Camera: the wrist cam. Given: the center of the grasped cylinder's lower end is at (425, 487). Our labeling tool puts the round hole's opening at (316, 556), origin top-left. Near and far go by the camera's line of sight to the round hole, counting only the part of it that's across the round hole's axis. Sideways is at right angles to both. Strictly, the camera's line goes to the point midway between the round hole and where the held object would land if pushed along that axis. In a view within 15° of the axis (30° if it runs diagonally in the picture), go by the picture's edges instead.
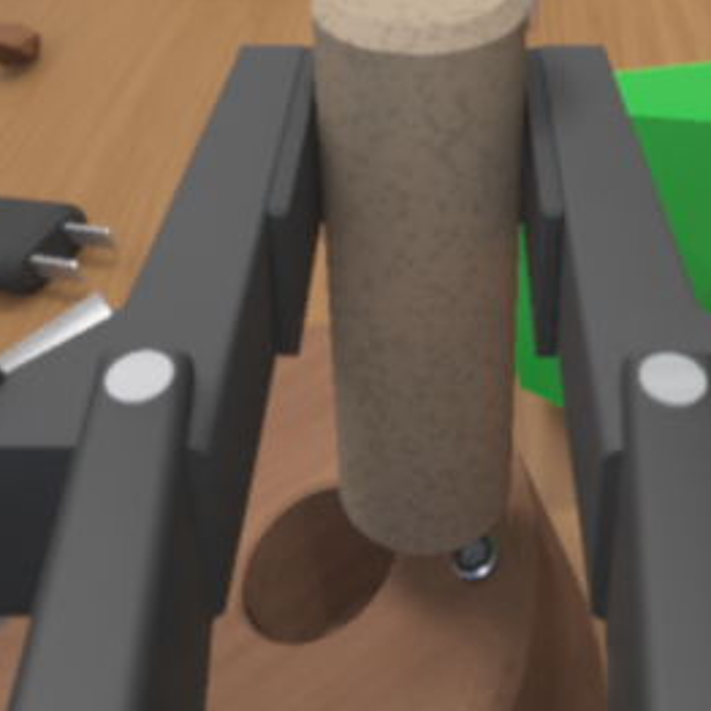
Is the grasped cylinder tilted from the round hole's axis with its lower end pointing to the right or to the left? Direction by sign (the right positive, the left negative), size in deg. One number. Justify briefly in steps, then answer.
Lower end at (425, 487)
50 mm back along its center line: (421, 178)
If it were straight, that would be at (275, 201)
The difference has a component of 132.1 px to the right
At about 8.7 px/mm, that's 132.1 / 8.7 = 15.2 mm
Its top leans asin(15.2 / 50) = 18° that way, so its lower end points to the left
Answer: -18
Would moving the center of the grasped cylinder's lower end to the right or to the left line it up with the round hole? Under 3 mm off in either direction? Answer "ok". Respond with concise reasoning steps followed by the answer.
Lower end at (425, 487), round hole at (316, 556)
Gap along the axis ≈ 7.3 mm
Pushed straight in, it lands at (443, 522)
Its miss has a component of 128.3 px to the right
Scale that way ≈ 7.63 px/mm
Offset = 128.3 / 7.63 = 16.8 mm
Answer: left
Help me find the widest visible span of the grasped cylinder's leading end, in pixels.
141 px
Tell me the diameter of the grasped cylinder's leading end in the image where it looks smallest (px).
120 px
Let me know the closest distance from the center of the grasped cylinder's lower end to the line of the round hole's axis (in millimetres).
18.8 mm
